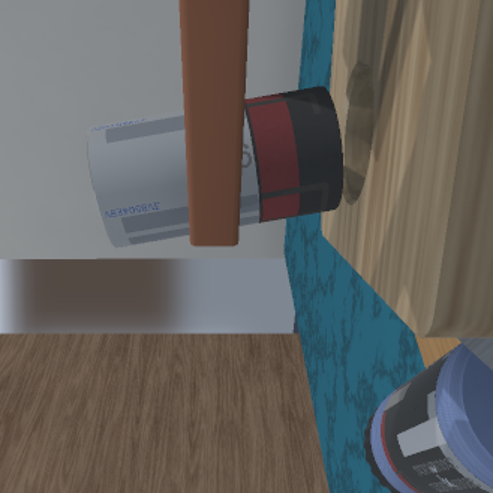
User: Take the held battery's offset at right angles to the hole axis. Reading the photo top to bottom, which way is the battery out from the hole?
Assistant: Toward the bottom
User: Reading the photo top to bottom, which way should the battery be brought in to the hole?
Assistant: Toward the top
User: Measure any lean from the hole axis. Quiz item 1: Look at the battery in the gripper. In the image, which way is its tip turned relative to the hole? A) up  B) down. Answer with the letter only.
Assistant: A
